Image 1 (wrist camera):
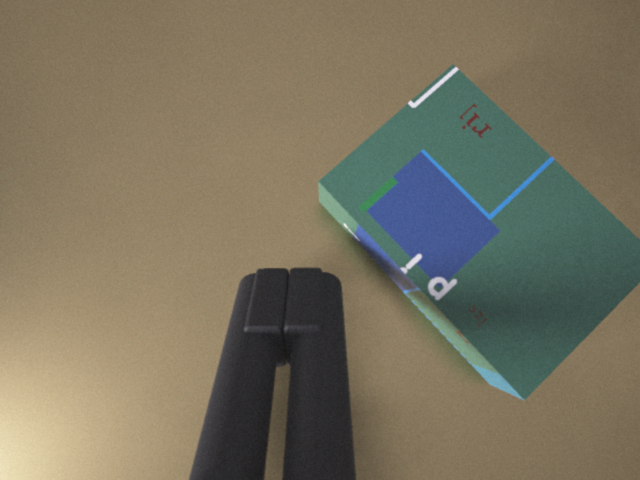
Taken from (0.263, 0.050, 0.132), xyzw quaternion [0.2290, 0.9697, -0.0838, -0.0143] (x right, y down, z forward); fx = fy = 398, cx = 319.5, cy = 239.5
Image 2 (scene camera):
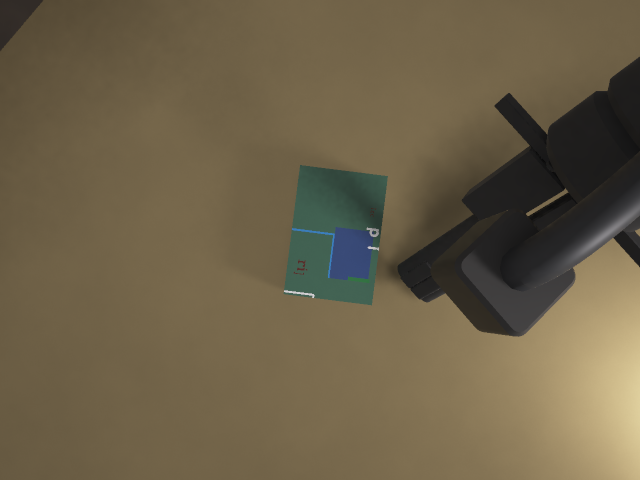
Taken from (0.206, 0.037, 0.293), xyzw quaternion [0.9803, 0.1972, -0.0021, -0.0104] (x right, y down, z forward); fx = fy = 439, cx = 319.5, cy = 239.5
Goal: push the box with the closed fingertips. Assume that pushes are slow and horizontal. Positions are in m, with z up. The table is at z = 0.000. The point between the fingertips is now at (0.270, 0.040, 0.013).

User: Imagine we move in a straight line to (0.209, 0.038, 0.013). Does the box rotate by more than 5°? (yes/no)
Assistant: yes
